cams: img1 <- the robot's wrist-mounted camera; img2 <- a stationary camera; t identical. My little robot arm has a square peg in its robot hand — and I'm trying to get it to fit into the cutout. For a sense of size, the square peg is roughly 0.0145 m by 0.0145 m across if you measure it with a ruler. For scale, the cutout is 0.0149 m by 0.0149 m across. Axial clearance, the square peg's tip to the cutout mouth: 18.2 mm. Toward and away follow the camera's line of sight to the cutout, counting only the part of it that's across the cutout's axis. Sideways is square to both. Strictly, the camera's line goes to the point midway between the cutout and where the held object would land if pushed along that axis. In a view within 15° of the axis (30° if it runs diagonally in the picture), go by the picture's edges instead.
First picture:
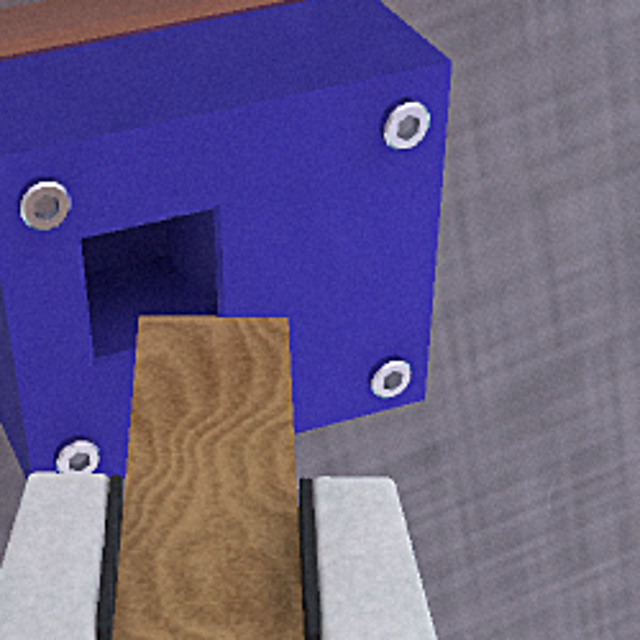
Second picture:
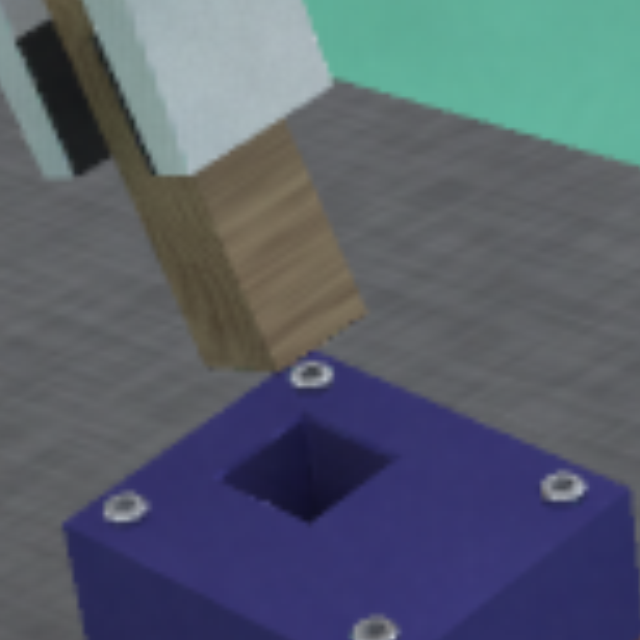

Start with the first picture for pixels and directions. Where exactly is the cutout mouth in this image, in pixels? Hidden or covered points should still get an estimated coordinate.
[154, 287]
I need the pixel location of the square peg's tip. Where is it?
[212, 375]
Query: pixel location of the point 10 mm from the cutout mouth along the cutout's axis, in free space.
[184, 334]
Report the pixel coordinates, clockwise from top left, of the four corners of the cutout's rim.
[82, 241], [215, 211], [220, 330], [95, 361]
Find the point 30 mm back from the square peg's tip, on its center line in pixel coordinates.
[209, 578]
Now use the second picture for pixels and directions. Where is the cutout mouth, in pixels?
[306, 466]
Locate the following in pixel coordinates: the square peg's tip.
[287, 343]
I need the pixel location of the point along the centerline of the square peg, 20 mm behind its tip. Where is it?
[222, 193]
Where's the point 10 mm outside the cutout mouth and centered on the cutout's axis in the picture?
[295, 399]
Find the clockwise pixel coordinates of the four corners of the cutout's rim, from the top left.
[218, 476], [303, 415], [394, 456], [309, 519]
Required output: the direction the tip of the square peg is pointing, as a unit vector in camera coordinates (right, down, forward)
[0.39, 0.89, 0.23]
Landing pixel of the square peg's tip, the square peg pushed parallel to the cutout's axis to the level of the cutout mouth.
[306, 466]
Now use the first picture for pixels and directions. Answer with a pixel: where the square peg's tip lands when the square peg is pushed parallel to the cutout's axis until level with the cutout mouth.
[154, 287]
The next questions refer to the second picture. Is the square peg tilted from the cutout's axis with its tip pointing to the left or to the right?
right
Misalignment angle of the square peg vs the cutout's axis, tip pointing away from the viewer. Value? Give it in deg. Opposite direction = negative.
-16
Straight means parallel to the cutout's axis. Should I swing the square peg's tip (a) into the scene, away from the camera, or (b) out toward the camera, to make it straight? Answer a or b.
a
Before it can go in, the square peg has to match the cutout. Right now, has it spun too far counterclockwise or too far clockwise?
clockwise
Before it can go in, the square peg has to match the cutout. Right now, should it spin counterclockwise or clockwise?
counterclockwise
